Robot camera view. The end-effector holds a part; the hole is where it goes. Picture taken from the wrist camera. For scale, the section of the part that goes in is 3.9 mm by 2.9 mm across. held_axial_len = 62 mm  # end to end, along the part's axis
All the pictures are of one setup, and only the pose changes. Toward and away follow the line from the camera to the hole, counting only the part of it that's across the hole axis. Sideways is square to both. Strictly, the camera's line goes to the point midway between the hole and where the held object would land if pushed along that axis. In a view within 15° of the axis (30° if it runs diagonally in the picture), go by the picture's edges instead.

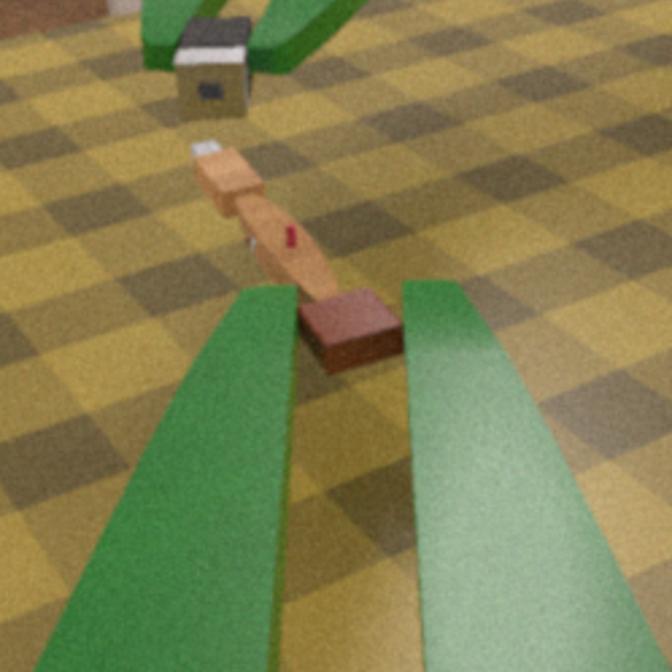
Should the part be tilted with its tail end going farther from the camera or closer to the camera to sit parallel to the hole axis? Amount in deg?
Farther, 6.3°

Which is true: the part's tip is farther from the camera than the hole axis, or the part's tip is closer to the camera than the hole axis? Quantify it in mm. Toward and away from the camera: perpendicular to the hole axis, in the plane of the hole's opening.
Closer, 1.4 mm
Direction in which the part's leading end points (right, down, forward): [-0.41, -0.47, 0.78]

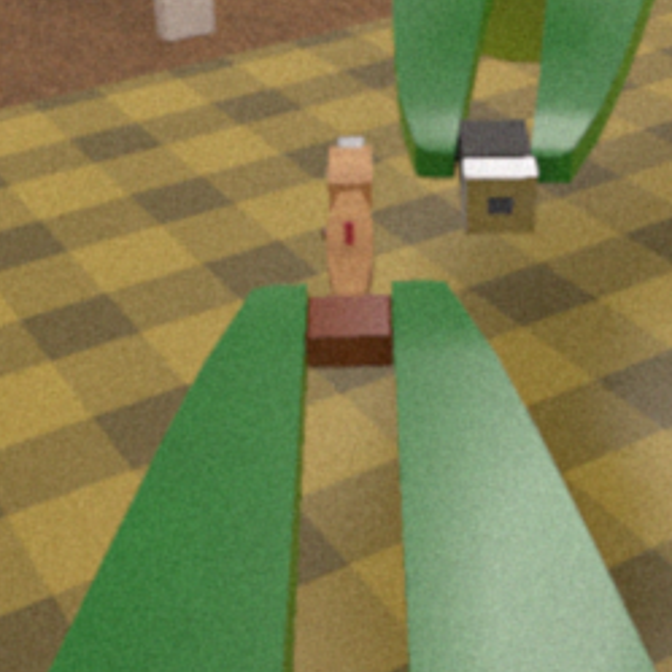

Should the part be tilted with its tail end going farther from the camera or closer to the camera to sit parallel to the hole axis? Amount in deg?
Farther, 1.8°

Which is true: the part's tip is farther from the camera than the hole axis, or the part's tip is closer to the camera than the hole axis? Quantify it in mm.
Closer, 13.9 mm
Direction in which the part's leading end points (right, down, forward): [0.00, -0.49, 0.87]

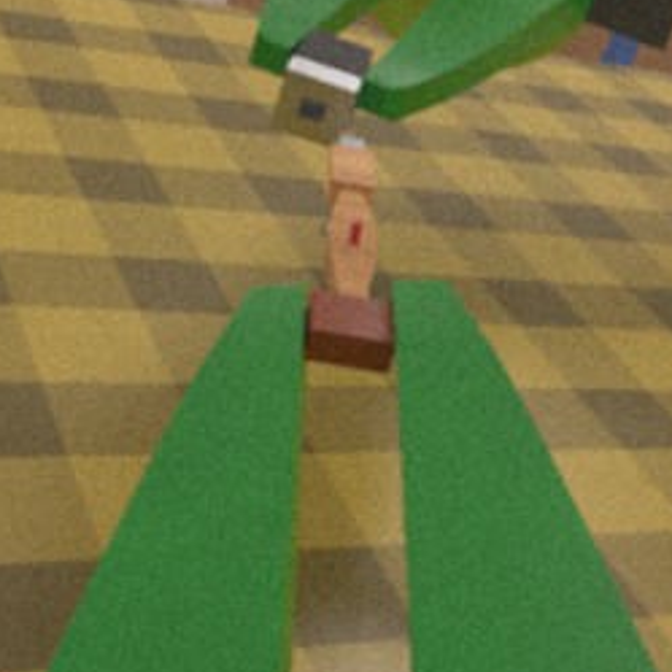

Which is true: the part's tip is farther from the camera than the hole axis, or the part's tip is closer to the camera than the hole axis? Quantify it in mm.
Farther, 1.9 mm
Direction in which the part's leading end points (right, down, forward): [0.00, -0.49, 0.87]

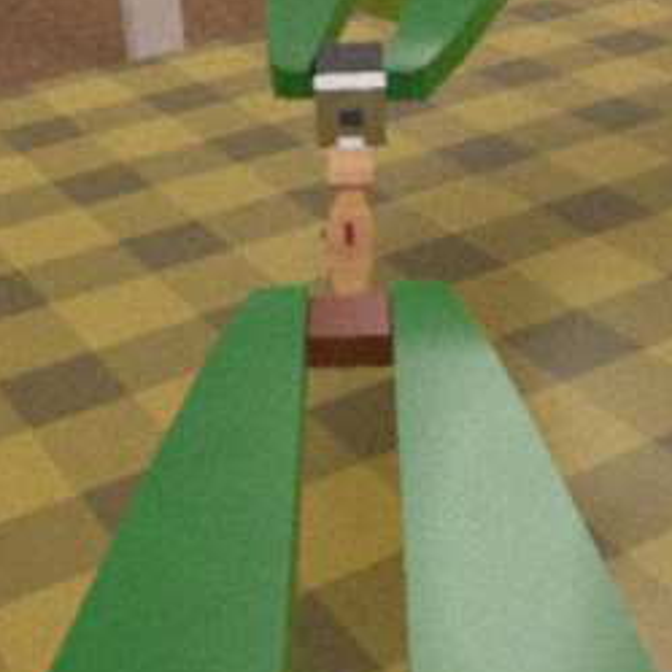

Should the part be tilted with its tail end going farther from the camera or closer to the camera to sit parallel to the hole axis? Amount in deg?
0.0°

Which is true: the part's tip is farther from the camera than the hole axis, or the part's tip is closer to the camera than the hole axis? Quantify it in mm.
0.0 mm
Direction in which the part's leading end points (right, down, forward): [0.00, -0.49, 0.87]

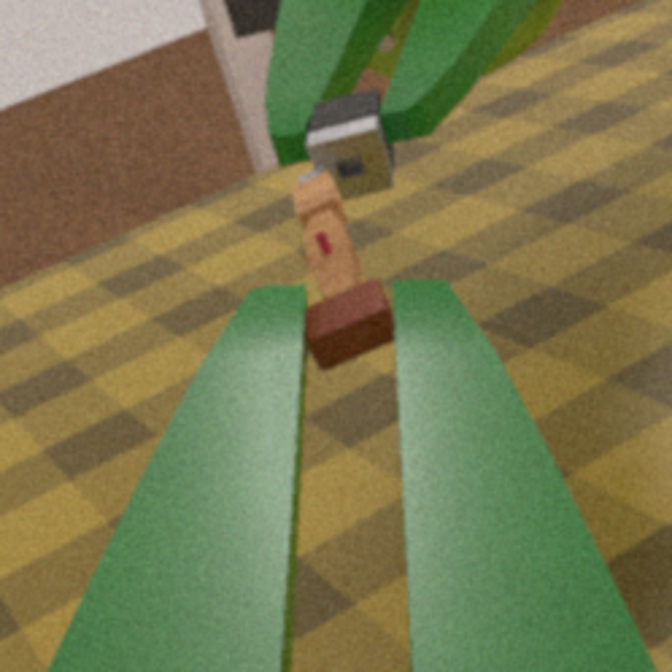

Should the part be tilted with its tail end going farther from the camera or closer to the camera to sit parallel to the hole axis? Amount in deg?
Farther, 2.9°

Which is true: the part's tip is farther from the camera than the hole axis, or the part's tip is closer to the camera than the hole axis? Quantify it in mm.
Farther, 2.7 mm
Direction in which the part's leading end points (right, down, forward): [-0.11, -0.38, 0.92]

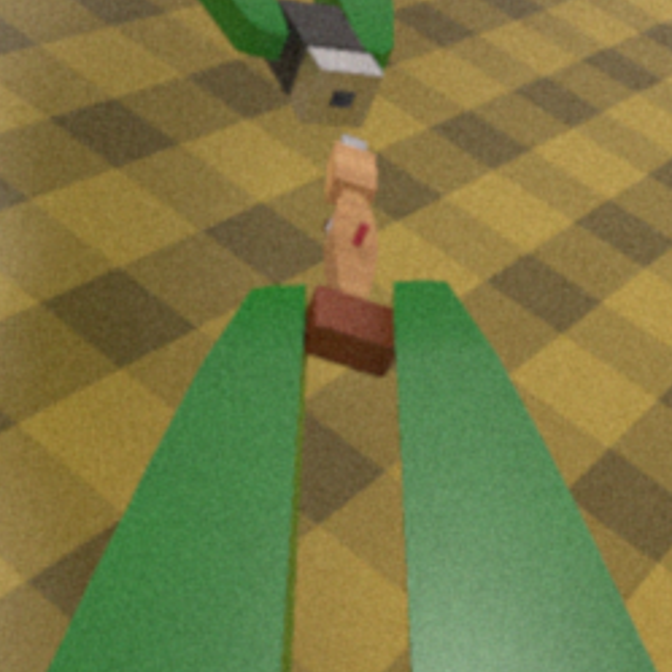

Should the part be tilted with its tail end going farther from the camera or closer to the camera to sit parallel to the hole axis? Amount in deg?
Farther, 22.6°
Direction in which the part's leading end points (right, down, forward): [0.00, -0.49, 0.87]

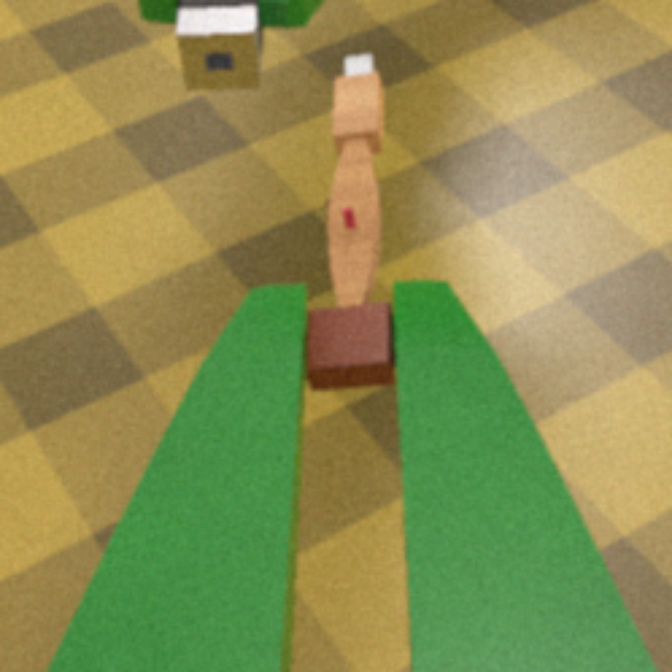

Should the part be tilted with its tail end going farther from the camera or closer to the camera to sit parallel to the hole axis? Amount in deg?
Closer, 1.9°
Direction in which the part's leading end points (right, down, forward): [0.02, -0.73, 0.68]

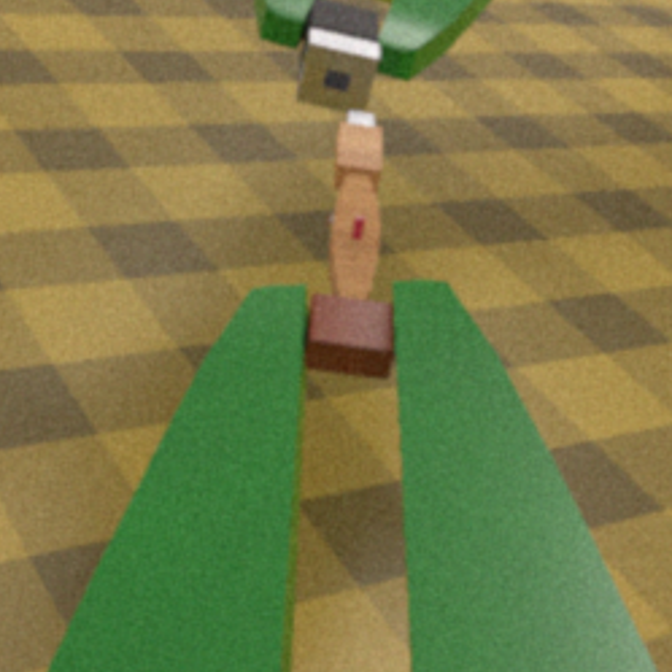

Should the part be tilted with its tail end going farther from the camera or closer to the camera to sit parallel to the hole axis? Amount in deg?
Closer, 3.7°

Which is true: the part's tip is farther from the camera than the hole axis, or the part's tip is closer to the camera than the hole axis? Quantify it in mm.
Farther, 1.6 mm
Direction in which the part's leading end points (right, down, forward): [0.02, -0.57, 0.82]
